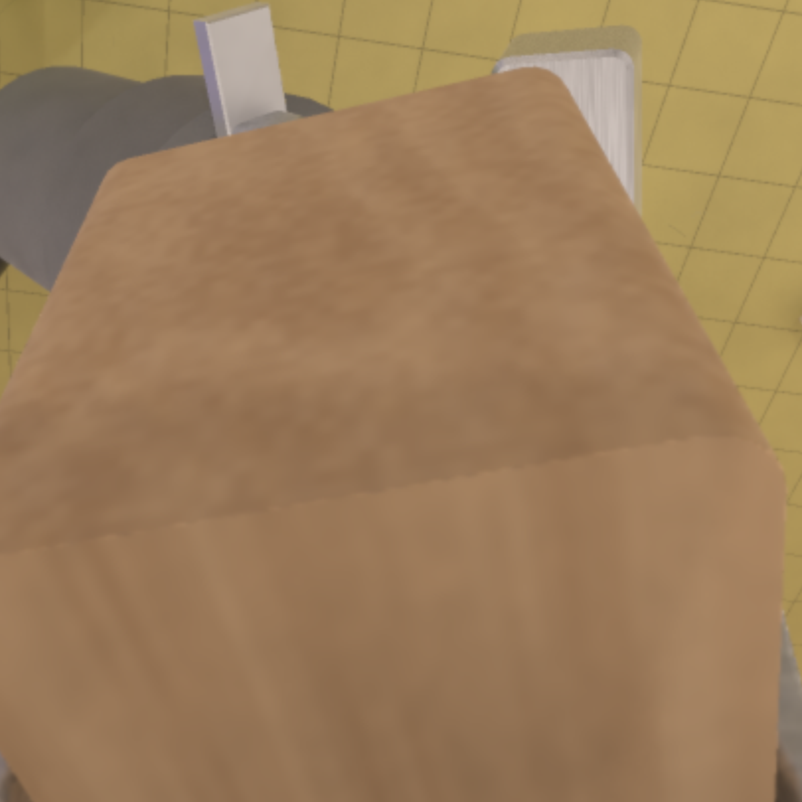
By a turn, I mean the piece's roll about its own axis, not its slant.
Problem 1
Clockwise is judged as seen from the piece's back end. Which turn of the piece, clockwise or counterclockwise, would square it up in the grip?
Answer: clockwise
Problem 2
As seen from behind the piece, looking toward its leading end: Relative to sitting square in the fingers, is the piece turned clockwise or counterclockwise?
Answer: counterclockwise
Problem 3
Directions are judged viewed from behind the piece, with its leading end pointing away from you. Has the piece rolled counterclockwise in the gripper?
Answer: yes
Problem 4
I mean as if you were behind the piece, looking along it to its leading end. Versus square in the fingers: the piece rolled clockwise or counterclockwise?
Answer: counterclockwise
